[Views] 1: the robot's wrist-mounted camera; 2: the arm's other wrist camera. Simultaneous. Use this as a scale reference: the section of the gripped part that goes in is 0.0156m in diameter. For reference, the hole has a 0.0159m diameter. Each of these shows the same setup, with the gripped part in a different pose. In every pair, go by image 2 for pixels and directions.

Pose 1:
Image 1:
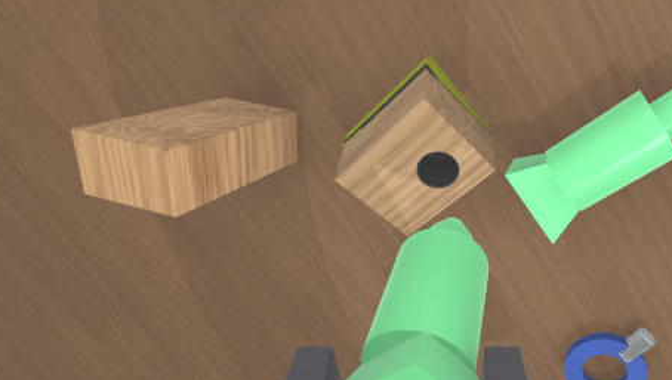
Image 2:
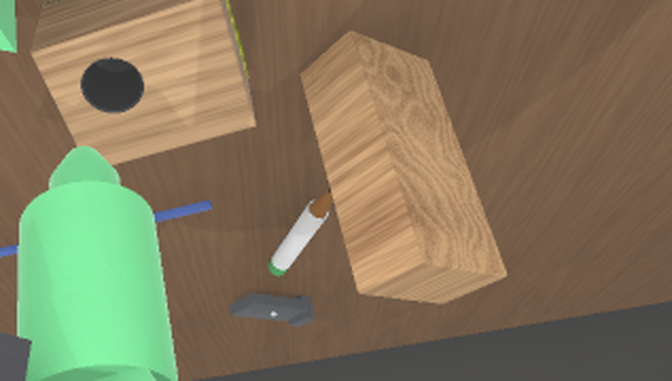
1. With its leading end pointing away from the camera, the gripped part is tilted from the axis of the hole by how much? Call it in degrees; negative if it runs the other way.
-6
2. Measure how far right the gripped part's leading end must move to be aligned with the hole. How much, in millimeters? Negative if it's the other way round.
+5
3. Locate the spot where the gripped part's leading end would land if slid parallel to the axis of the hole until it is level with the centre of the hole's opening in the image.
[93, 79]

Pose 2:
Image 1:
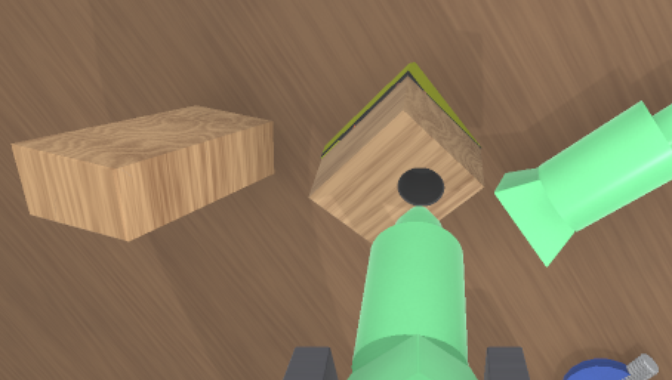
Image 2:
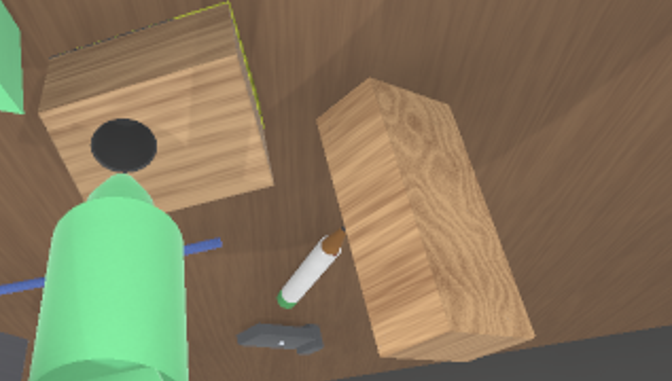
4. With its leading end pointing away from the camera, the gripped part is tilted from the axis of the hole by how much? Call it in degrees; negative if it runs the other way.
0
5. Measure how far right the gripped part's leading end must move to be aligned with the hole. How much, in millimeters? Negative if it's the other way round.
0
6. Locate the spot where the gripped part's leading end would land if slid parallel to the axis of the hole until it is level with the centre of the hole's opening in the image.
[123, 146]

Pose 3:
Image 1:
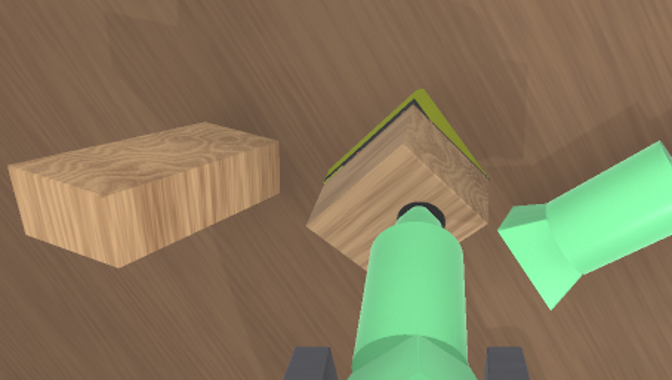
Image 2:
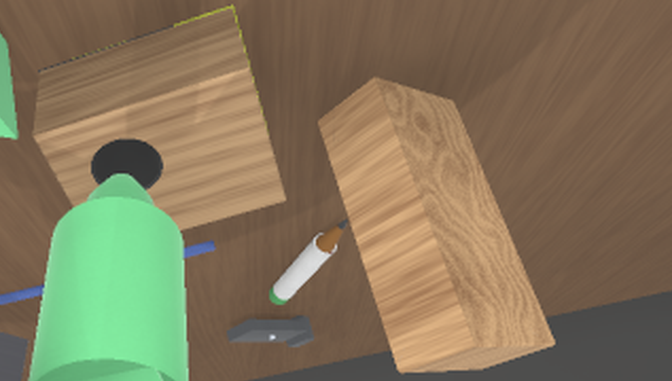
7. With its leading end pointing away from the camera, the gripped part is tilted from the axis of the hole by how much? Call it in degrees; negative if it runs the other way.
+2
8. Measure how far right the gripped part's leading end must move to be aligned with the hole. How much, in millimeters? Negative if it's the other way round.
+1
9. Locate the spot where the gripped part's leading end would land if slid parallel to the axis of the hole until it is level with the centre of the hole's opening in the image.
[121, 180]
